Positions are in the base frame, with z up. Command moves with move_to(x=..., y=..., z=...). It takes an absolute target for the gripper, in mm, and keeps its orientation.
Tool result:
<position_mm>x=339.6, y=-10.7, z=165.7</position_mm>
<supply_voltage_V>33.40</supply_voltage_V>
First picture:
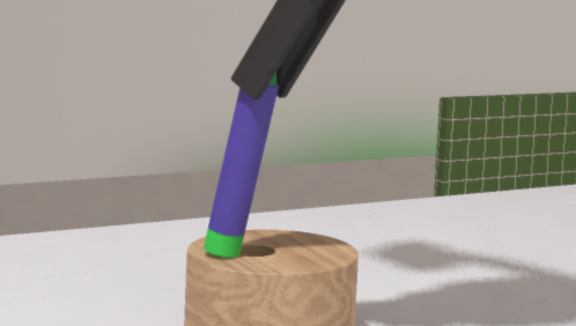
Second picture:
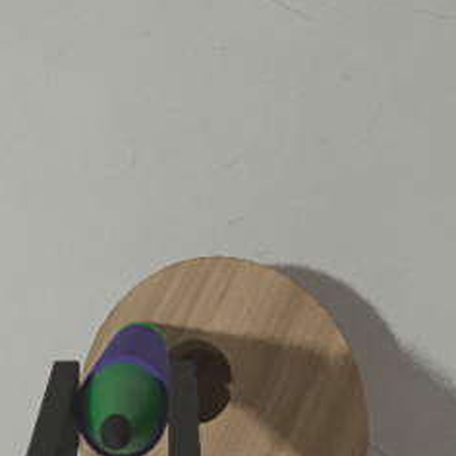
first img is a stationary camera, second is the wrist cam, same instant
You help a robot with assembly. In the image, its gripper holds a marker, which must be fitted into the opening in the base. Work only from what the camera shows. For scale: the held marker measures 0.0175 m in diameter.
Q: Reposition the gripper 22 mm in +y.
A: move_to(x=339.6, y=11.3, z=165.7)
